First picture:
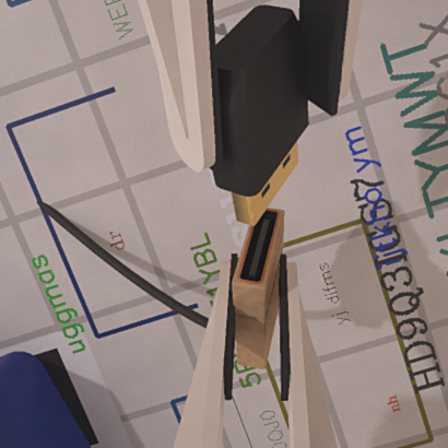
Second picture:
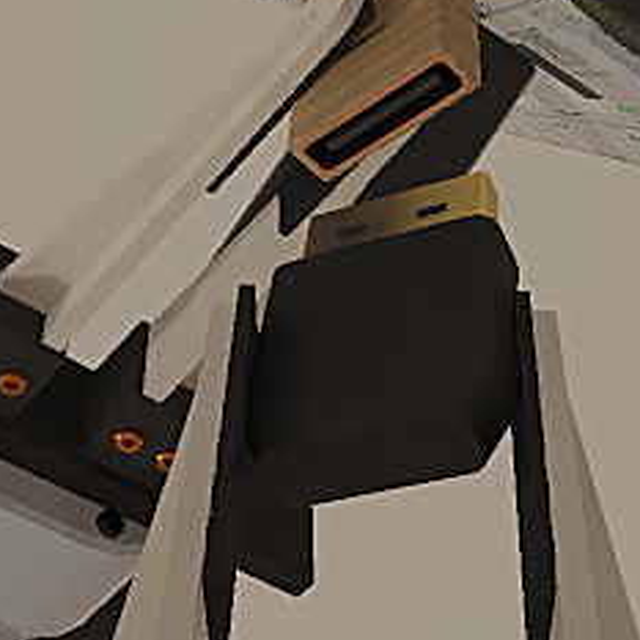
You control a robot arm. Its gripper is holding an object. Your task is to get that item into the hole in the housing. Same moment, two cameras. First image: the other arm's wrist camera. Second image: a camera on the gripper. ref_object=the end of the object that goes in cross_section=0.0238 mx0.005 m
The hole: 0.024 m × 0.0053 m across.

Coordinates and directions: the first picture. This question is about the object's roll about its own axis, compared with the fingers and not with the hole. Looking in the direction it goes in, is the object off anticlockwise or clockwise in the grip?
anticlockwise
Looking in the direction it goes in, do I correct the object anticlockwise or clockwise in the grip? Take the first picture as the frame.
clockwise
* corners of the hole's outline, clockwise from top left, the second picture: (301, 149), (441, 59), (466, 84), (326, 173)
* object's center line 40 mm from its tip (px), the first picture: (250, 39)
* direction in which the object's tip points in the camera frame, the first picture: [0.10, 0.70, 0.70]
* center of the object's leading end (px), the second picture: (402, 208)
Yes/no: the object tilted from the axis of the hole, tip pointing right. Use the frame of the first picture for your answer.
yes
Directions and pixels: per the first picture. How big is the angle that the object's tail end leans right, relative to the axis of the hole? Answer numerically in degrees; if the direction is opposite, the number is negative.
-5
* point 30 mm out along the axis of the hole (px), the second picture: (378, 276)
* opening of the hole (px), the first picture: (259, 243)
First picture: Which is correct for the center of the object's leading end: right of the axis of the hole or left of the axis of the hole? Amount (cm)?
right, 0.23 cm
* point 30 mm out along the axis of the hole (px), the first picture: (258, 154)
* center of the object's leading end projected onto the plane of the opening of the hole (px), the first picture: (268, 239)
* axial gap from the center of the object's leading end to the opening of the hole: 1.77 cm
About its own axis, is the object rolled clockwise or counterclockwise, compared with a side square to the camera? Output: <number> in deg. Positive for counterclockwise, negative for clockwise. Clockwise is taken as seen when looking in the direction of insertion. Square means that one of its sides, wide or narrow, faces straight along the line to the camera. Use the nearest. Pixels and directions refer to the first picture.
-33
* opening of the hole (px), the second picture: (382, 117)
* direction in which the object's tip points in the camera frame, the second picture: [0.12, -0.58, 0.81]
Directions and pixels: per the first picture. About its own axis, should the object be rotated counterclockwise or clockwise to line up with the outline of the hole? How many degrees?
counterclockwise, 17°
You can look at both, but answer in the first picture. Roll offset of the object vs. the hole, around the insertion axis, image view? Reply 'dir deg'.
cw 17
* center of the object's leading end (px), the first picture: (268, 189)
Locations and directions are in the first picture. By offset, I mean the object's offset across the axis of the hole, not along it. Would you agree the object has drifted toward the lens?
No
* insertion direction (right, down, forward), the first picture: [0.00, 0.72, 0.70]
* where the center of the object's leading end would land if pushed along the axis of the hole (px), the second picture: (403, 119)
